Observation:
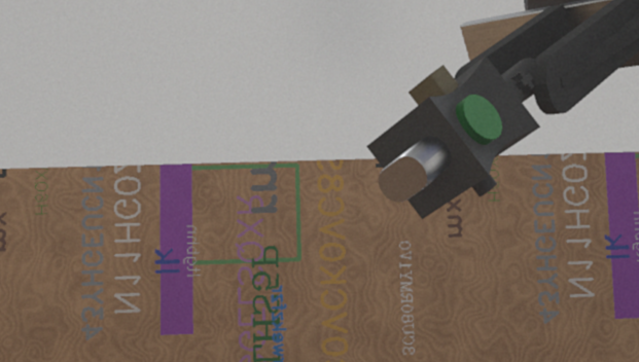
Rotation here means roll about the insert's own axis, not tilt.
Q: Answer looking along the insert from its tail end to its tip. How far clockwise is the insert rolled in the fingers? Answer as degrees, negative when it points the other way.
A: +25

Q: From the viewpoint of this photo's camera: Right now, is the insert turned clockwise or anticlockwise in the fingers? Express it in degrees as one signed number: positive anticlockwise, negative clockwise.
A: +25

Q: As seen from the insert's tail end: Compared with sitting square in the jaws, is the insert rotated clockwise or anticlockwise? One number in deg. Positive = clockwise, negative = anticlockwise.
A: +25
